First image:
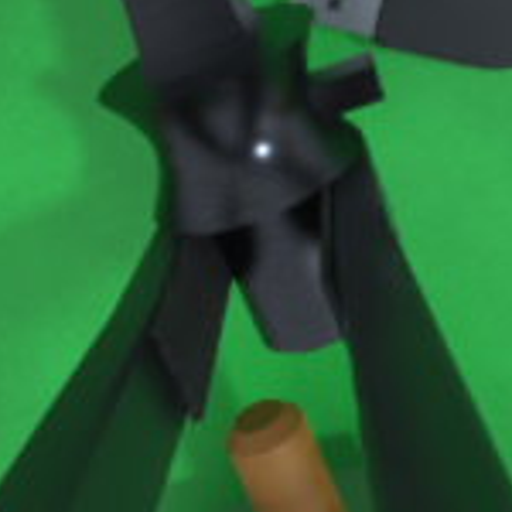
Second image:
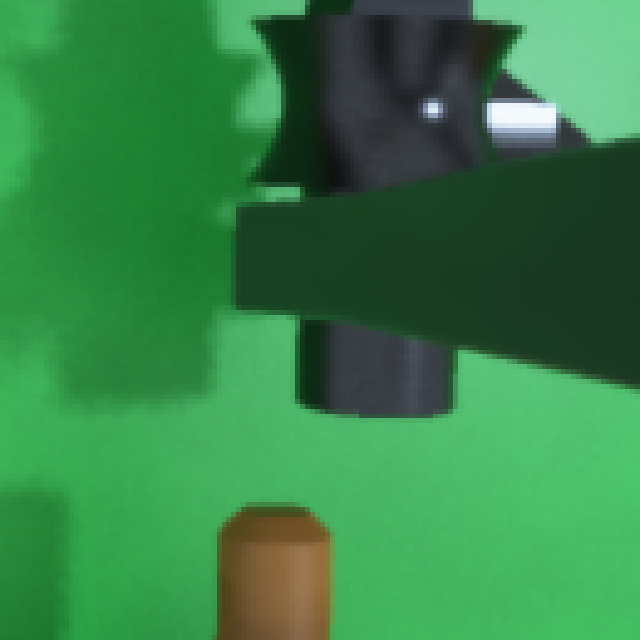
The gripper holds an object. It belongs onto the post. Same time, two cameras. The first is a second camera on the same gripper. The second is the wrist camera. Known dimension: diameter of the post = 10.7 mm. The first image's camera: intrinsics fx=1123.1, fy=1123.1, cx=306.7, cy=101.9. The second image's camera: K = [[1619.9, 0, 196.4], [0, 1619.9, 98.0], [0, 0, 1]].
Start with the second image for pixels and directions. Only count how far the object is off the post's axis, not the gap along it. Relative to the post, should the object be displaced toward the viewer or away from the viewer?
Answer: Toward the viewer
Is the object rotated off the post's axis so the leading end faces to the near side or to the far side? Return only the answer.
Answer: Far side
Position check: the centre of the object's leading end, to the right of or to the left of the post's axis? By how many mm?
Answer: 9 mm right
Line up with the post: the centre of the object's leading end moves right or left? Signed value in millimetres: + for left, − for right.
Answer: 9
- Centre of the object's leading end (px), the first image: (318, 316)
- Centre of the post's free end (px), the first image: (258, 415)
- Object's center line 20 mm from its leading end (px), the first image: (260, 180)
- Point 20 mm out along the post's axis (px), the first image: (198, 282)
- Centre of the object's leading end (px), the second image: (374, 405)
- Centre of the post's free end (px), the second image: (275, 510)
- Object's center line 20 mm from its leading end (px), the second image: (381, 199)
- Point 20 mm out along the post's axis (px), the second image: (280, 293)
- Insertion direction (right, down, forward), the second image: [-0.03, 1.00, -0.06]
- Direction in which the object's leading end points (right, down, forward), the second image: [-0.04, 1.00, -0.03]
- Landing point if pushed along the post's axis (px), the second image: (372, 499)
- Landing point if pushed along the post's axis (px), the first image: (342, 375)
